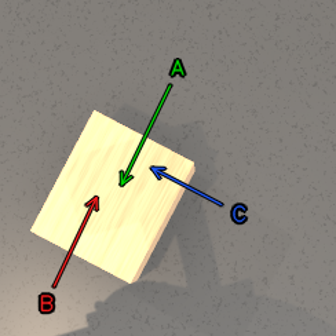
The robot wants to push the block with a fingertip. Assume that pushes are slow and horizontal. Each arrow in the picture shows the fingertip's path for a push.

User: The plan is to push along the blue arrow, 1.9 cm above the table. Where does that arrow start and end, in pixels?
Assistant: From (221, 204) to (152, 168)

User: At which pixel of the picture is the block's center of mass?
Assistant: (116, 199)

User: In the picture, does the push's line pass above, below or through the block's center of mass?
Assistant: Above it

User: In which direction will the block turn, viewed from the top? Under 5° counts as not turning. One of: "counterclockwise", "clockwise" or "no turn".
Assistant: counterclockwise
